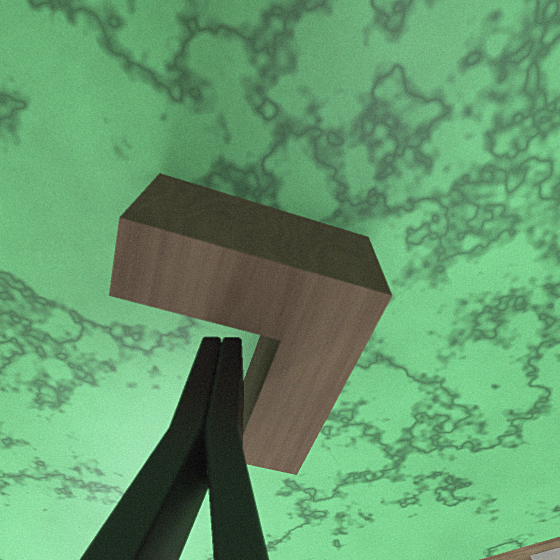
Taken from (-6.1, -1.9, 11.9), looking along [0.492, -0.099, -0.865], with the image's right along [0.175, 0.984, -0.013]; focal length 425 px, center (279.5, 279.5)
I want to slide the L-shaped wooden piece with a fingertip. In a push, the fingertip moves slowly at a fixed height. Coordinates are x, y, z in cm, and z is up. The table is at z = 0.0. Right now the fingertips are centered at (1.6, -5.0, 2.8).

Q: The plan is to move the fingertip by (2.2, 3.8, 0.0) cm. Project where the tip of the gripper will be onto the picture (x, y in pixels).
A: (365, 407)

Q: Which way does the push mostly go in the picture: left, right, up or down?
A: right

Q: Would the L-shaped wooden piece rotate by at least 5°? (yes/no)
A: yes
